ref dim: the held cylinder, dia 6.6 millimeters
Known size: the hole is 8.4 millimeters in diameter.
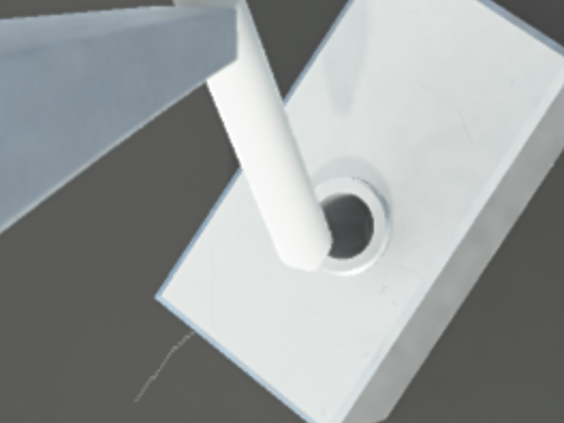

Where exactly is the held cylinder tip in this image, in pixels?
[311, 262]
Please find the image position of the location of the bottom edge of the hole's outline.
[341, 259]
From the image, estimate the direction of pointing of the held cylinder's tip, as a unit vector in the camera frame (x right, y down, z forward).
[0.20, 0.70, 0.69]
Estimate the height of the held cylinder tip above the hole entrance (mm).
7.9
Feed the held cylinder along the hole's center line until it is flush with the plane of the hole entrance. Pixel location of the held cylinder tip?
[332, 261]
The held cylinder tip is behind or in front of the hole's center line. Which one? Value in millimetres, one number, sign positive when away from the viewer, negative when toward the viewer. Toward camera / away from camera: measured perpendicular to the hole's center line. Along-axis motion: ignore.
1.2
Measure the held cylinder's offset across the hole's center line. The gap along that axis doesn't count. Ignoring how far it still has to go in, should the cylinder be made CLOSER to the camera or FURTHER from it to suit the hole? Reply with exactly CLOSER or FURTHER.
CLOSER
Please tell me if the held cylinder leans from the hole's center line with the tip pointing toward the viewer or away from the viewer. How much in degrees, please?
3° away
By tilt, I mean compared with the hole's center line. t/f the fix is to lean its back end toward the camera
false
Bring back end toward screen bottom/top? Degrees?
Toward screen bottom, 33°
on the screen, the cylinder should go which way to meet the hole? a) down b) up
b
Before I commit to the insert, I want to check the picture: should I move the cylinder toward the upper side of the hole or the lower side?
Move it toward the upper side in the picture.
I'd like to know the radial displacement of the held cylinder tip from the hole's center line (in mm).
4.6
